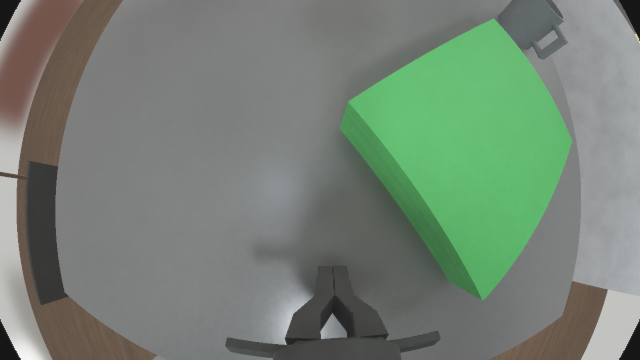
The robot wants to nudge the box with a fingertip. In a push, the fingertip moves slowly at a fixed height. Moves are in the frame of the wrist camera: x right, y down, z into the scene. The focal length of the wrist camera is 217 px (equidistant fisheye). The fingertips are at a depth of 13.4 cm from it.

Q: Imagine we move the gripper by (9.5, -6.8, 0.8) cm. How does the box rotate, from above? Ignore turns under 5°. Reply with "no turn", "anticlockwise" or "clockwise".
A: no turn

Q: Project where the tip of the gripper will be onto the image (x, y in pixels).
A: (455, 174)

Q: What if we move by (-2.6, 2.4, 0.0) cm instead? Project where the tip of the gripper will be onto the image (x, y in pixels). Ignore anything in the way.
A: (293, 305)

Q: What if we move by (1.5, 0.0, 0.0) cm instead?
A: (353, 276)

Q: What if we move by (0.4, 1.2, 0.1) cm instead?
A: (337, 291)

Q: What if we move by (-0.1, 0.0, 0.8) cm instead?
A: (329, 272)

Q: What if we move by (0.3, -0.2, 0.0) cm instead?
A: (336, 274)
